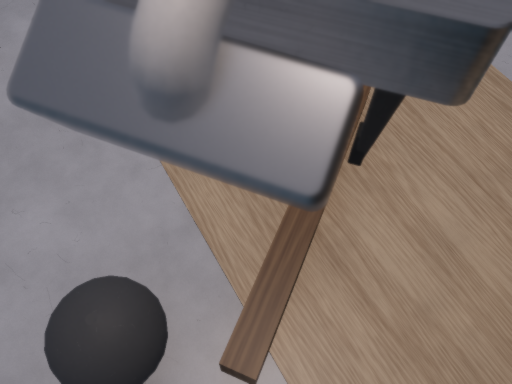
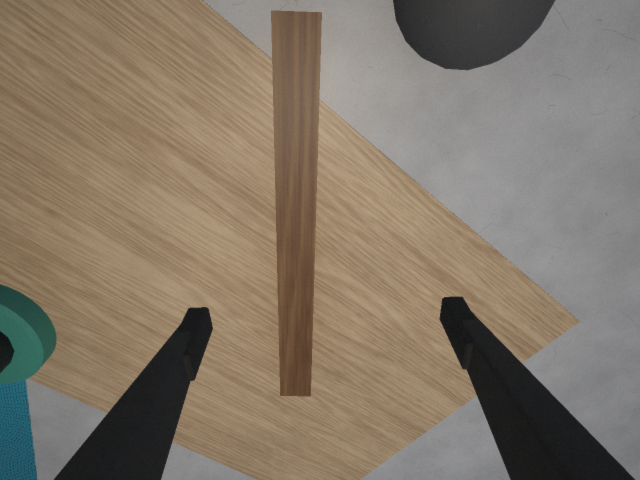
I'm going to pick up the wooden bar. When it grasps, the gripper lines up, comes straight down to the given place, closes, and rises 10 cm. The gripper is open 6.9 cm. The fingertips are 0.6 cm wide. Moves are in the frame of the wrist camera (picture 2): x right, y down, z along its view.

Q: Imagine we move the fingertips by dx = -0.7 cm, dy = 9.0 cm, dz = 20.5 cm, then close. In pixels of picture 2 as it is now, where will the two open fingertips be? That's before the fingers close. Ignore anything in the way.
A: (273, 374) and (354, 370)

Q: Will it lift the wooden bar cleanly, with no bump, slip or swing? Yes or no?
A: Yes

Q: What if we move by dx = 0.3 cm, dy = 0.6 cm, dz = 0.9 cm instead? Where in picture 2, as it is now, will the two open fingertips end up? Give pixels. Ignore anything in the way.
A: (228, 332) and (440, 323)

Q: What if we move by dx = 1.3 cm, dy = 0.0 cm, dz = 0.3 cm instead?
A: (255, 315) and (477, 306)
